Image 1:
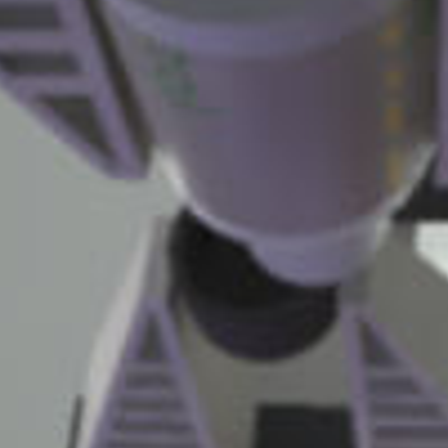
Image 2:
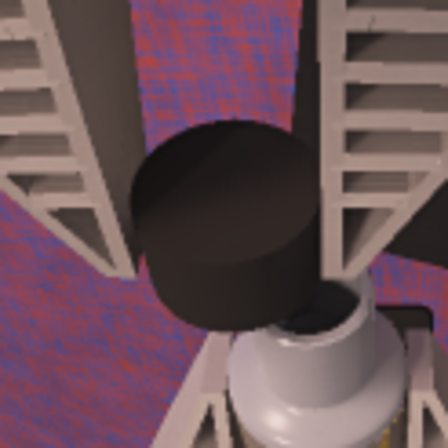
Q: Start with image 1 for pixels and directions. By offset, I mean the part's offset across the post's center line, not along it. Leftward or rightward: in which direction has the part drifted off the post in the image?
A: Leftward
